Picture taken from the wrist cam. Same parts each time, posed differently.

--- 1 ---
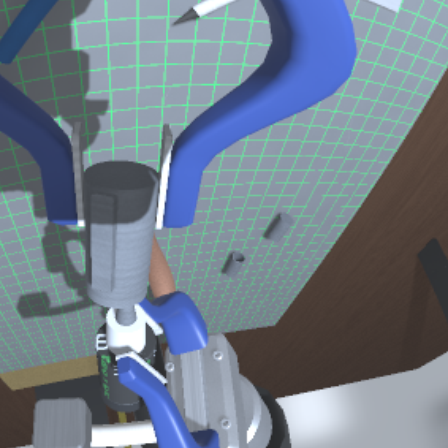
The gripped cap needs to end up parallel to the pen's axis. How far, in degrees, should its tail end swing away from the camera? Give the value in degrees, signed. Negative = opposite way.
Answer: -9.8
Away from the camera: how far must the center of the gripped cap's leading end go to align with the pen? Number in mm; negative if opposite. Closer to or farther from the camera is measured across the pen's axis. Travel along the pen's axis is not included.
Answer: 2.2
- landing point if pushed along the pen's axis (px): (117, 306)

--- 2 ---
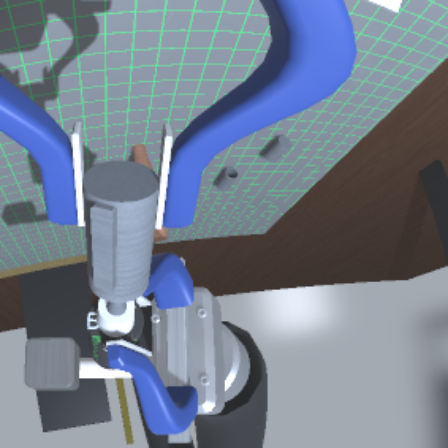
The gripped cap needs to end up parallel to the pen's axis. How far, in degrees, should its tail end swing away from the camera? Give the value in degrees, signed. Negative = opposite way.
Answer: -16.5
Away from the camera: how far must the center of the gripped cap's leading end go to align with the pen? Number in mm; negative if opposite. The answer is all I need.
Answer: 0.0
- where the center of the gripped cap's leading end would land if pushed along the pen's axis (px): (117, 296)

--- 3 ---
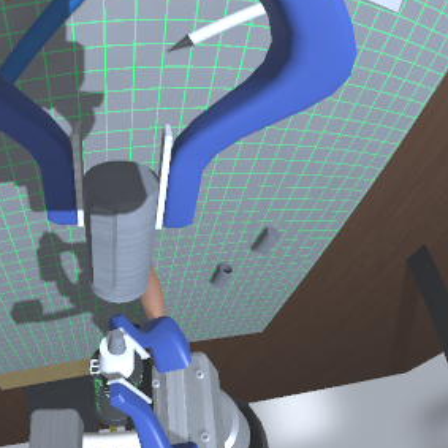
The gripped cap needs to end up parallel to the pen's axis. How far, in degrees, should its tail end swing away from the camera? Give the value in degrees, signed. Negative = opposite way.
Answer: 0.0
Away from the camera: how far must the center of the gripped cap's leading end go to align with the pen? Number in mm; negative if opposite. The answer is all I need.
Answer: 0.0
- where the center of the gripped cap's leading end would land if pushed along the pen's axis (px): (117, 334)

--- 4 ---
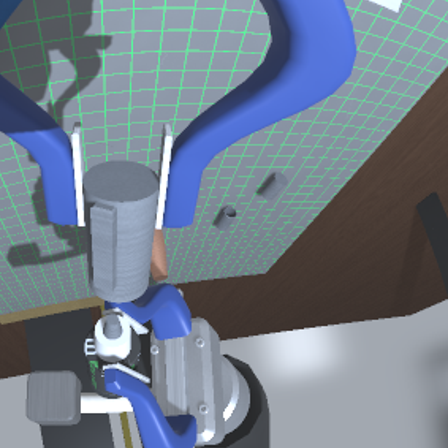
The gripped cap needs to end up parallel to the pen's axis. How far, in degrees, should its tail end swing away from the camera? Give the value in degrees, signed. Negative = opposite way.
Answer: -10.0
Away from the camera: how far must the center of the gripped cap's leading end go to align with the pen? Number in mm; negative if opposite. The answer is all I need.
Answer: -3.9
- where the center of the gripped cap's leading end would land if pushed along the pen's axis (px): (117, 309)

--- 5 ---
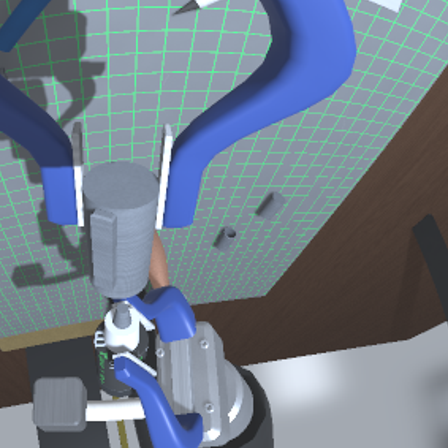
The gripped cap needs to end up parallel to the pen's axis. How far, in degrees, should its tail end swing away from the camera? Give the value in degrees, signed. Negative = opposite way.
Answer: 0.0
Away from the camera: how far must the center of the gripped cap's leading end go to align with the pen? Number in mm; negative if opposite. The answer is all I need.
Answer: 2.1
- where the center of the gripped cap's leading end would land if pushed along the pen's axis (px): (117, 313)
